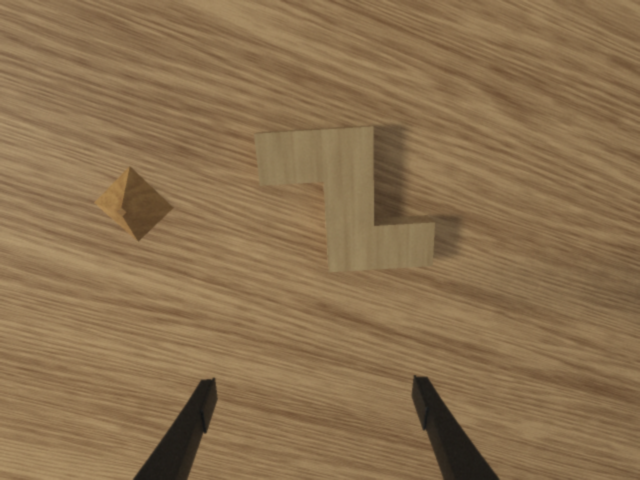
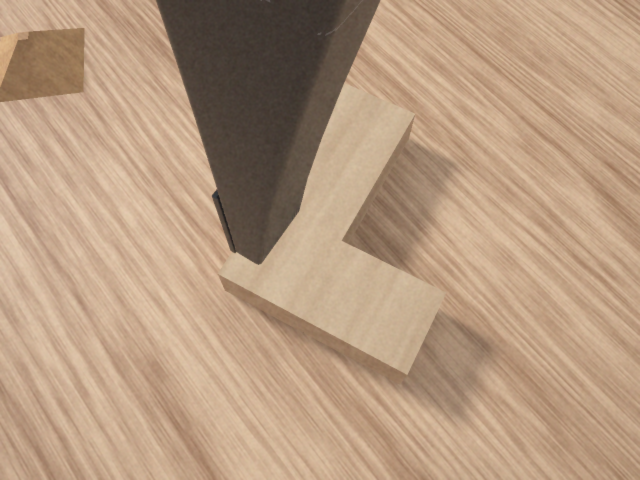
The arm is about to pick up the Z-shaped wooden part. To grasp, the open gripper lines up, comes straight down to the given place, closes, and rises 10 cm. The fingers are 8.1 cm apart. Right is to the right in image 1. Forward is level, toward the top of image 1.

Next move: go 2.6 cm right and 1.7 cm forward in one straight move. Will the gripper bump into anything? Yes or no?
No
